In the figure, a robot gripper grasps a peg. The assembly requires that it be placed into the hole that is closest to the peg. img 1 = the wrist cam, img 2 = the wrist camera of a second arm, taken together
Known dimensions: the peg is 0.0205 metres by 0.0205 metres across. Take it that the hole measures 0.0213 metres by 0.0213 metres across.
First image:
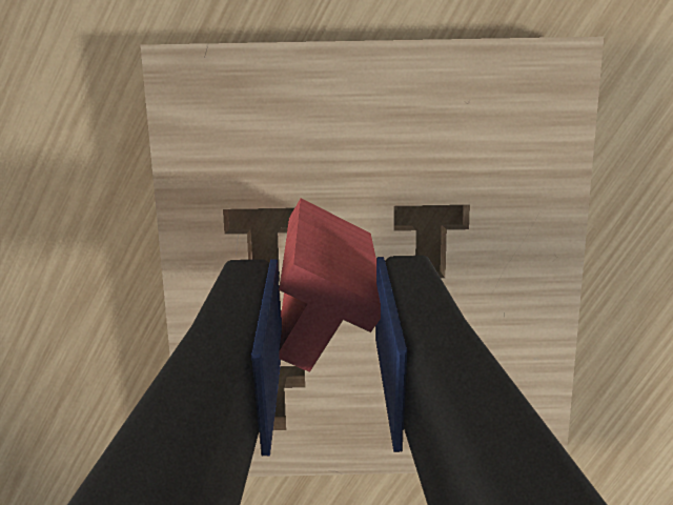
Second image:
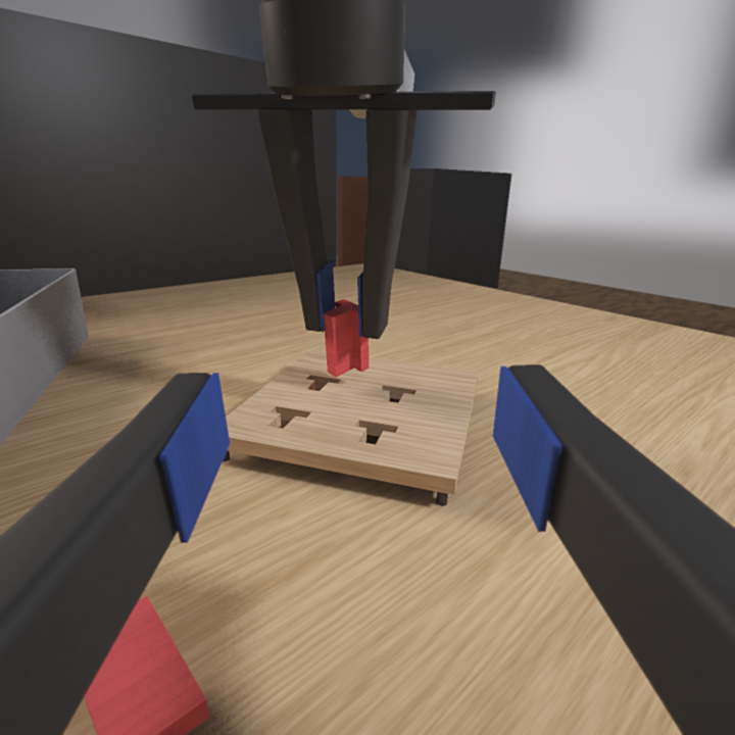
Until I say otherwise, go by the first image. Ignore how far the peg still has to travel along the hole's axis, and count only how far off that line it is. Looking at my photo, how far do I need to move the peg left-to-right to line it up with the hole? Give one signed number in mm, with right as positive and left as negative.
-15.7 mm
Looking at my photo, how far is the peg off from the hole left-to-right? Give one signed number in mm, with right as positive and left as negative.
+15.7 mm
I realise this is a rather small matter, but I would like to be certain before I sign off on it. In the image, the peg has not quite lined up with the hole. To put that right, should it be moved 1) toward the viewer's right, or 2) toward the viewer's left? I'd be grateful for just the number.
2
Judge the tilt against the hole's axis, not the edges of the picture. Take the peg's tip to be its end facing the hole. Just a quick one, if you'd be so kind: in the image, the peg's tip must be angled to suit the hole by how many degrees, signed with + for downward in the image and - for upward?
+11°
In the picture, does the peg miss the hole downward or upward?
It misses upward in the picture.
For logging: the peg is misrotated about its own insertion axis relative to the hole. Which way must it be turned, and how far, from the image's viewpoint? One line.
counterclockwise 30 degrees
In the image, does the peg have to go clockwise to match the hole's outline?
No.
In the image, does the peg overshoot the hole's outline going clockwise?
Yes.
